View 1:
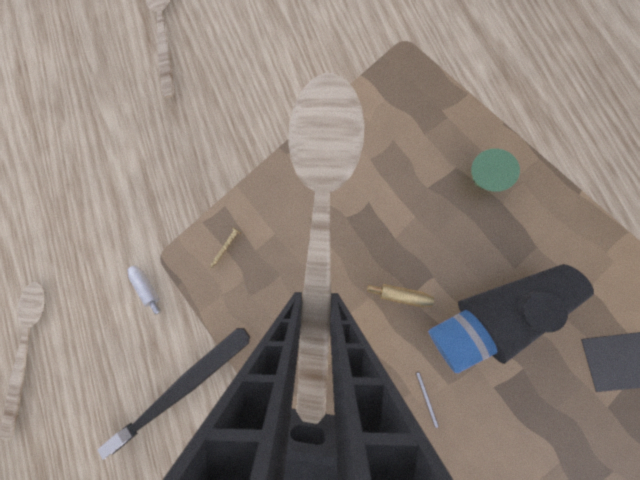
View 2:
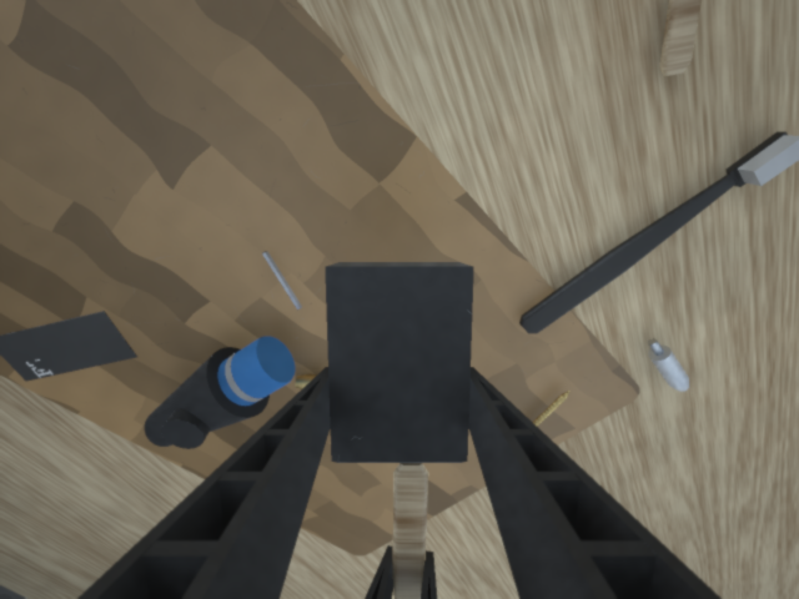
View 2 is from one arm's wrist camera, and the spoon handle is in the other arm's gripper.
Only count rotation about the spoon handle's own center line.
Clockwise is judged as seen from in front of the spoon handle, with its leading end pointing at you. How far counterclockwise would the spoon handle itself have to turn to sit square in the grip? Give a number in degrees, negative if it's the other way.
-9
